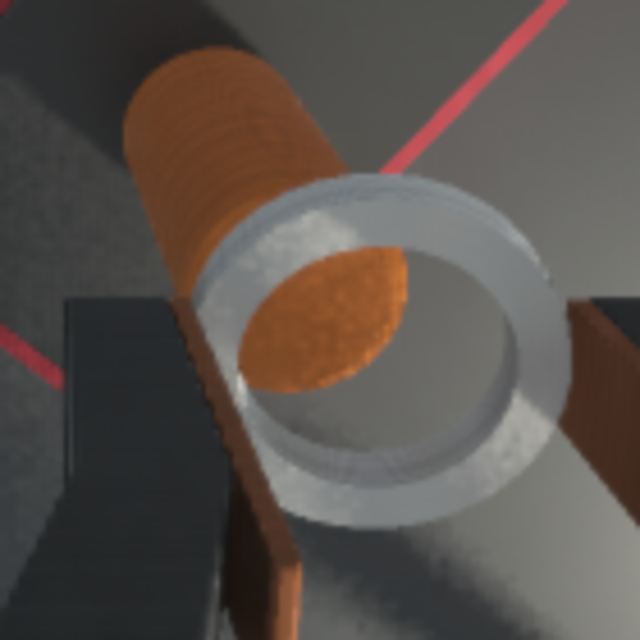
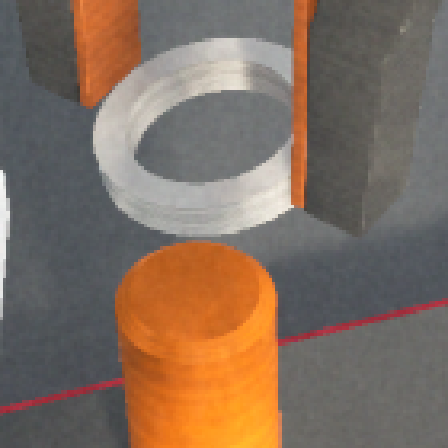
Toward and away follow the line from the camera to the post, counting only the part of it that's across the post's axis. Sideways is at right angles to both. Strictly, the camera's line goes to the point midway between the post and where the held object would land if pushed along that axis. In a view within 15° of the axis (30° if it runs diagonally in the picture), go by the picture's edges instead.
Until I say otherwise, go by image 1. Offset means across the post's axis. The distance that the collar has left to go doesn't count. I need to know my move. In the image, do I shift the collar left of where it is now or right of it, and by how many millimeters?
Left of it, 3.3 mm
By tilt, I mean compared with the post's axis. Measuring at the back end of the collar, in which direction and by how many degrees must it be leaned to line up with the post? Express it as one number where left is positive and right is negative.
-8°
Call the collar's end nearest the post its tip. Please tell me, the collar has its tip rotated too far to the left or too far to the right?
Too far to the right.
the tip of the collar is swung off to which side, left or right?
right
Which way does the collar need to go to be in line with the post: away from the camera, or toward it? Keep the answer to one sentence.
It needs to go away from the camera.
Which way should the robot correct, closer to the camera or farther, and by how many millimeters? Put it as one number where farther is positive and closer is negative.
+4.9 mm
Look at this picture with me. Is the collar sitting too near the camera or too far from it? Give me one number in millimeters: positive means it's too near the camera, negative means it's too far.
+4.9 mm
